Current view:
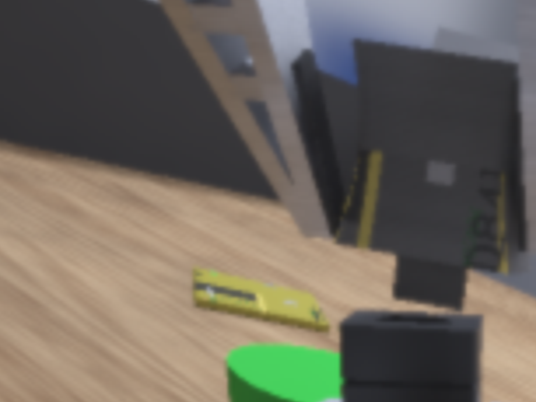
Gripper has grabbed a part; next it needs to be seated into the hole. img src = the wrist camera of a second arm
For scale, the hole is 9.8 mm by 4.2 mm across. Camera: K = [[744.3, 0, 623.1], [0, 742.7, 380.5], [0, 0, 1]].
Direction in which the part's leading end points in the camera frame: [-0.16, 0.97, 0.18]
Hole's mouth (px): [415, 319]
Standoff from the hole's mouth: 2.1 mm

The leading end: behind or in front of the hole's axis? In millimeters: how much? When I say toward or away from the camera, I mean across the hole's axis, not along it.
Hard to tell from this view: probably between 3.0 mm in front and 7.0 mm behind. I'd look again from closer, or from another side.

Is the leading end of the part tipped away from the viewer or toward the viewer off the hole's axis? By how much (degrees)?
Toward, 3°
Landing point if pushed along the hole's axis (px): [431, 320]

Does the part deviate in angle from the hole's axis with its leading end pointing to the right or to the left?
Left

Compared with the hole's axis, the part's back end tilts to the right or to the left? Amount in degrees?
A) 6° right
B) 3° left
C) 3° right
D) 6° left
A
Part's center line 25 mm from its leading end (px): [456, 103]

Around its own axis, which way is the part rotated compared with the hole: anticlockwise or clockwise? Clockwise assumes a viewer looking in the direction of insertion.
Clockwise
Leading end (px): [431, 304]
